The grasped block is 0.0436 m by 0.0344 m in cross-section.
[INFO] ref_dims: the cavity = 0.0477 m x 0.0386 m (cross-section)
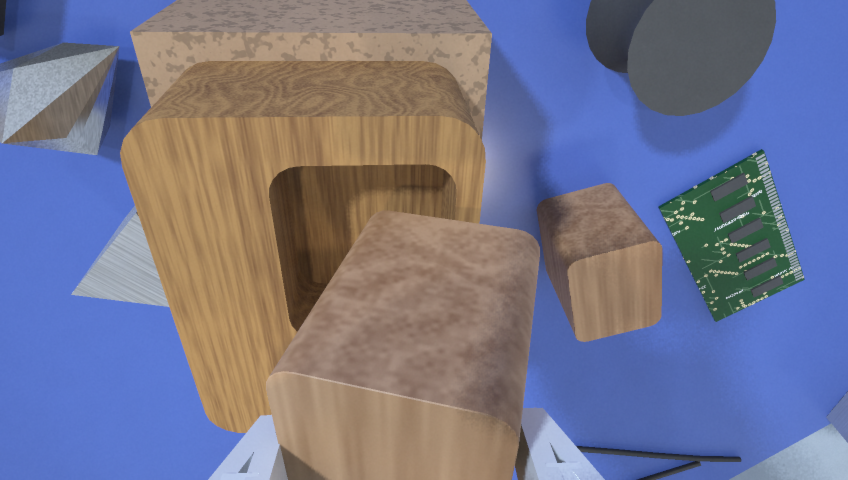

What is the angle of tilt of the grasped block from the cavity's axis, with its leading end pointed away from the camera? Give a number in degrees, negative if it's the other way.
2
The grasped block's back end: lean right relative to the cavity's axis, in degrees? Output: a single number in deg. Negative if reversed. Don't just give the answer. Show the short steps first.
Leading end at (447, 305)
30 mm back along its center line: (410, 420)
If it were straight, that would be at (469, 426)
The difference has a component of 57.7 px left
At about 5.96 px/mm, that's 57.7 / 5.96 = 9.7 mm
Its back end leans asin(9.7 / 30) = 19° that way, so its leading end points right
=> -19
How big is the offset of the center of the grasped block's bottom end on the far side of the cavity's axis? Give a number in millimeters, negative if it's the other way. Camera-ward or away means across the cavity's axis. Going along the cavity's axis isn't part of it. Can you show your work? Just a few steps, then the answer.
Leading end at (447, 305), cavity at (367, 260)
Gap along the axis ≈ 11.9 mm
Pushed straight in, it lands at (441, 271)
Its miss has a component of 17.7 px away from the camera
Scale that way ≈ 3.44 px/mm
Offset = 17.7 / 3.44 = 5.1 mm
=> 5.1
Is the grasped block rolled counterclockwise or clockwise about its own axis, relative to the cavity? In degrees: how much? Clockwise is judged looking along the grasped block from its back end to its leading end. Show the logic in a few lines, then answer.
Across its leading end, its midline runs from (370, 292) to (528, 320)
Matched to the cavity, that would run from (370, 291) to (528, 320)
So it's rolled about 0°
=> 0°
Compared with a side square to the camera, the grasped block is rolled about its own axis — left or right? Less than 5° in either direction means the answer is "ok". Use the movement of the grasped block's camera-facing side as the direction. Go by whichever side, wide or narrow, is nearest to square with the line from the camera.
Left
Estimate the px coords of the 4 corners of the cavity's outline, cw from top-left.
(264, 166), (458, 163), (446, 332), (292, 339)
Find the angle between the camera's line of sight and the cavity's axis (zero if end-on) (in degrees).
37
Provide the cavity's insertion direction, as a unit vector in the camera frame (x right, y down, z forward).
[-0.09, -0.57, 0.81]
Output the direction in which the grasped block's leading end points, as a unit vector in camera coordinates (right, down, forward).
[0.24, -0.54, 0.81]
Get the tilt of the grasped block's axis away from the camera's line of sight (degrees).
42
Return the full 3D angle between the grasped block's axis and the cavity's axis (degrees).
19
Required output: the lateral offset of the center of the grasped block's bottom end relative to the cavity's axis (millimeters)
17.4
